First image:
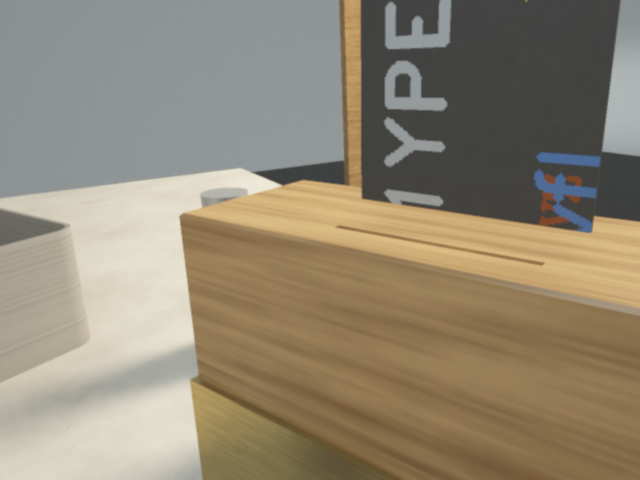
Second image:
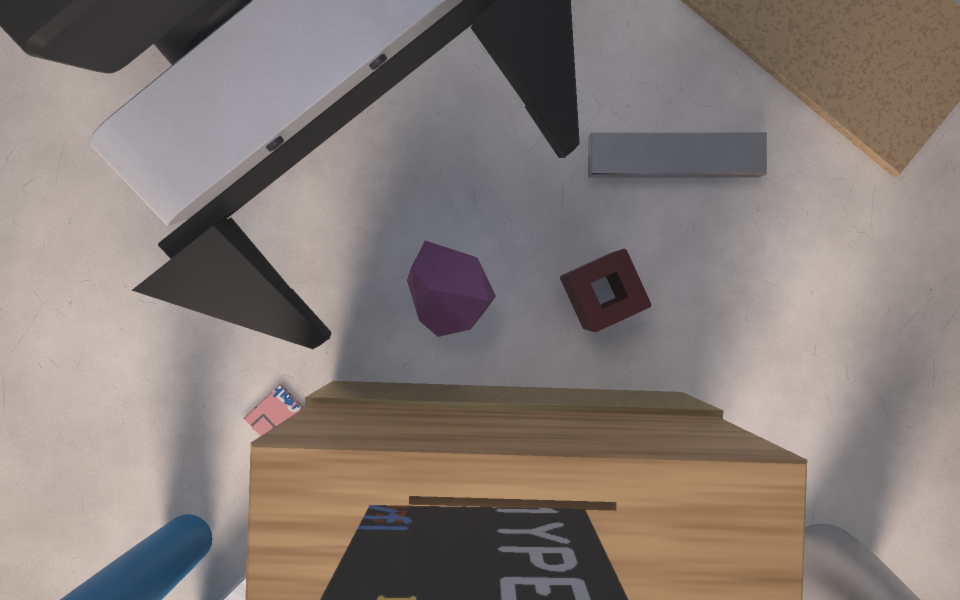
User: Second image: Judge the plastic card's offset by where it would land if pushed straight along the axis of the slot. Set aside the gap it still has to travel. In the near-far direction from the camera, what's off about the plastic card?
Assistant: It's too near the camera.

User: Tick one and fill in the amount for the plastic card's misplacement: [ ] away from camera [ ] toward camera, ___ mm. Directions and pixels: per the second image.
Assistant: Toward camera, 3 mm

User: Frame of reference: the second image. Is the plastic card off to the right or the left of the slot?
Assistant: It's off to the left.
